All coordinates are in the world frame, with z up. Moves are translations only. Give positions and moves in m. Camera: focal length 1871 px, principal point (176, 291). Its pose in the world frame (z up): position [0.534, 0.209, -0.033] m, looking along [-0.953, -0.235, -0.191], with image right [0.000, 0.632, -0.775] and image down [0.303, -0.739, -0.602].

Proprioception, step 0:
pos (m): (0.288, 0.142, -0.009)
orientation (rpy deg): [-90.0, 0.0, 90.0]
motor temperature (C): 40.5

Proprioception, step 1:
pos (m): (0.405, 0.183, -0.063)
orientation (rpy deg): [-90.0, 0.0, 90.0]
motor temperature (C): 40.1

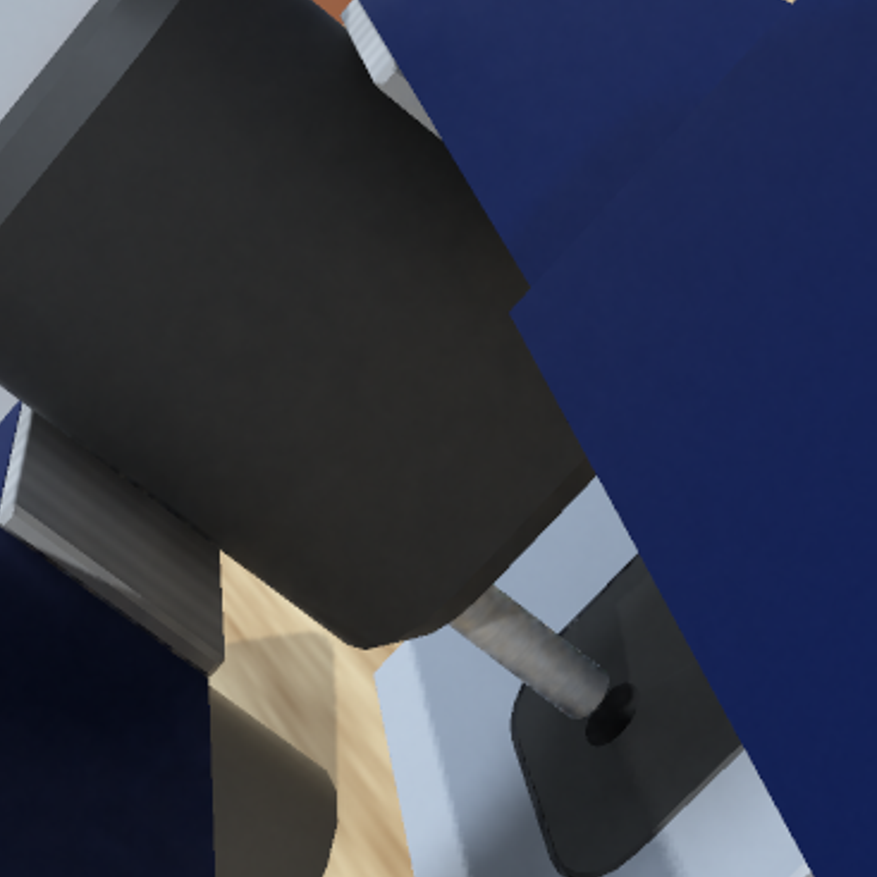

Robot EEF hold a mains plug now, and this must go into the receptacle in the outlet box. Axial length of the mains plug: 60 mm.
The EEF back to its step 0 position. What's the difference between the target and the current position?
(-0.117, -0.041, 0.054)
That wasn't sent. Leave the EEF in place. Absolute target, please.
(0.405, 0.183, -0.063)
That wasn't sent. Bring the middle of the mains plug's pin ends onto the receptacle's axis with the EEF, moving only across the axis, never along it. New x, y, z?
(0.405, 0.183, -0.063)
